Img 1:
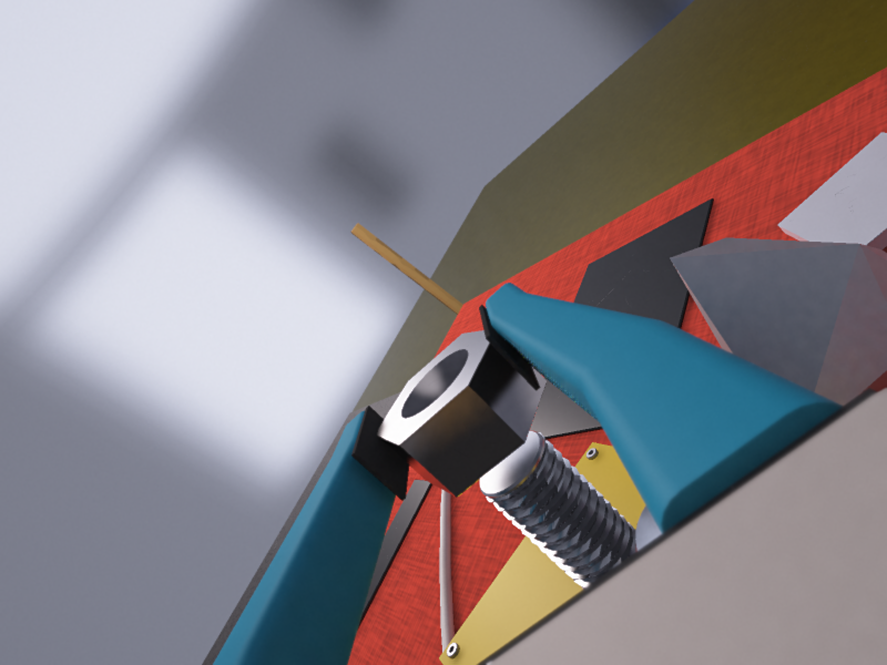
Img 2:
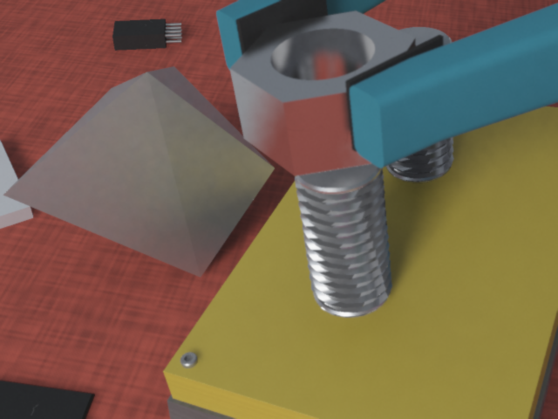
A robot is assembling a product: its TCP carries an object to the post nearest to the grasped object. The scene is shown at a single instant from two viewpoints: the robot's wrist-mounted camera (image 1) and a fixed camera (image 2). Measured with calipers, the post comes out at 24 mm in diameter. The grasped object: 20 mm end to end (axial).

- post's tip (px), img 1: (509, 461)
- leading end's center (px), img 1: (485, 433)
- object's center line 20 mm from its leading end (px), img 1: (434, 384)
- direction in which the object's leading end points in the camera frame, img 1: [0.69, 0.69, 0.23]
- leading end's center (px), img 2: (330, 125)
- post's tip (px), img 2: (337, 162)
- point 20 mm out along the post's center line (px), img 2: (329, 96)
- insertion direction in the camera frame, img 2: [0.14, 0.77, 0.62]
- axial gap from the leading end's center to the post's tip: 11.1 mm
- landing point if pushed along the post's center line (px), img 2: (335, 160)
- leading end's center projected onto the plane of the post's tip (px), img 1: (511, 459)
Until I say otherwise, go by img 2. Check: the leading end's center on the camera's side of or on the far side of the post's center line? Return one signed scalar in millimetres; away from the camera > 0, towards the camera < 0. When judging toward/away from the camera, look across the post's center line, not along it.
+0.8
